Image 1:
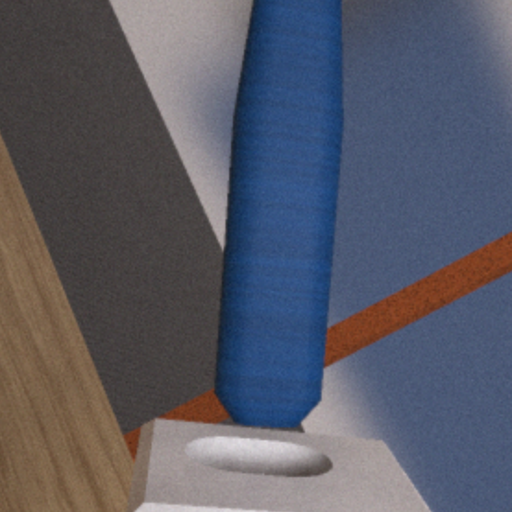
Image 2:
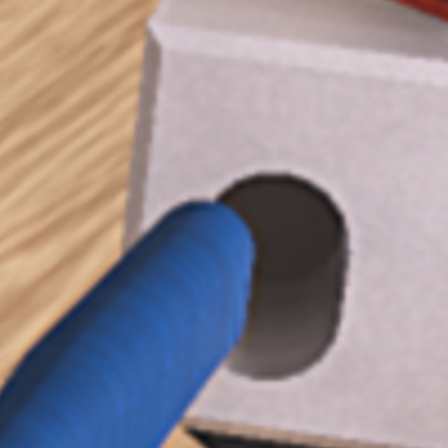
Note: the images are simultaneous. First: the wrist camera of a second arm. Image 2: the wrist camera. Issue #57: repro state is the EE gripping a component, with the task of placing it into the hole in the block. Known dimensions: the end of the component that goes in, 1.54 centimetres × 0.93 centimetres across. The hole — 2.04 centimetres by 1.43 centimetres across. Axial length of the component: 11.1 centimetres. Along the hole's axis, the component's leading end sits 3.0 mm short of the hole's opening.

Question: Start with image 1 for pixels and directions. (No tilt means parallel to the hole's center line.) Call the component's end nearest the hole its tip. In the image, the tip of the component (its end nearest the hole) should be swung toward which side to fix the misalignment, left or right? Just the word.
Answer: left

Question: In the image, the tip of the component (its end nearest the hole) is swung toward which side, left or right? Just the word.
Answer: right

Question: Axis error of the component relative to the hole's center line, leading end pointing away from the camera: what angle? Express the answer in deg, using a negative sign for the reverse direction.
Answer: -9

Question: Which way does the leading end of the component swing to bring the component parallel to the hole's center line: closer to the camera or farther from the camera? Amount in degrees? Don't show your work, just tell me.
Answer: 9° farther

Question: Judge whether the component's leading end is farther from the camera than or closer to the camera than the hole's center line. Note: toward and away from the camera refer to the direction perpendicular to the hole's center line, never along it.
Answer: farther

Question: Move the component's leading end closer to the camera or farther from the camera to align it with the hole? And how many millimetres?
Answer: 6 mm closer
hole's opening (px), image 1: [260, 456]
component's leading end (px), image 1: [266, 423]
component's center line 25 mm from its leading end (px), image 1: [279, 249]
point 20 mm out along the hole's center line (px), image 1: [280, 314]
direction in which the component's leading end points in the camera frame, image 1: [-0.09, 0.99, 0.09]
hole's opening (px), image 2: [270, 277]
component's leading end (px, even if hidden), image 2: [209, 268]
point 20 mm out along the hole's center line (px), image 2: [259, 341]
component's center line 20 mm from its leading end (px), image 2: [151, 336]
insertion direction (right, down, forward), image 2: [0.09, -0.16, 0.98]
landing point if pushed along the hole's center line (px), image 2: [211, 259]
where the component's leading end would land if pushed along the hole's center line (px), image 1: [263, 443]
